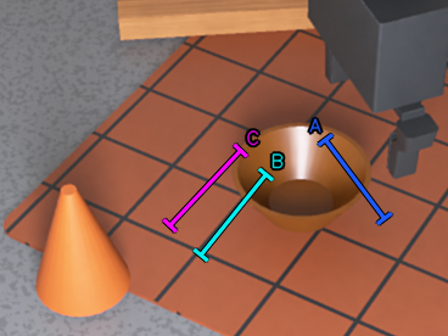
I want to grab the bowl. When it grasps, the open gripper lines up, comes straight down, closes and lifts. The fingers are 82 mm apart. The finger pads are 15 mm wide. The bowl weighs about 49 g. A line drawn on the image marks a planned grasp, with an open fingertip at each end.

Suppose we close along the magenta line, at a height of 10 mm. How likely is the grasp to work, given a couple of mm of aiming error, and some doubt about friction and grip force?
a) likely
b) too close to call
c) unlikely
c
